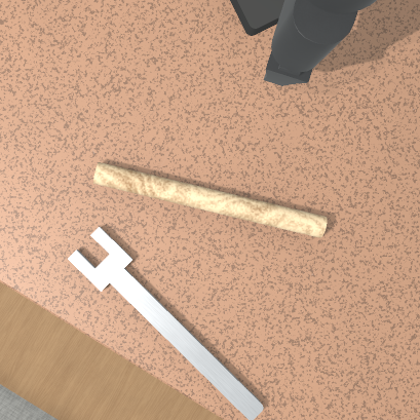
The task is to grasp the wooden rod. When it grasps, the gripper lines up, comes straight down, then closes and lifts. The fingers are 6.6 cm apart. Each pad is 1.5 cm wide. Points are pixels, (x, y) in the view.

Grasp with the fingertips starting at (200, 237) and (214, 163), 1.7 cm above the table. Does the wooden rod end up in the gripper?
No
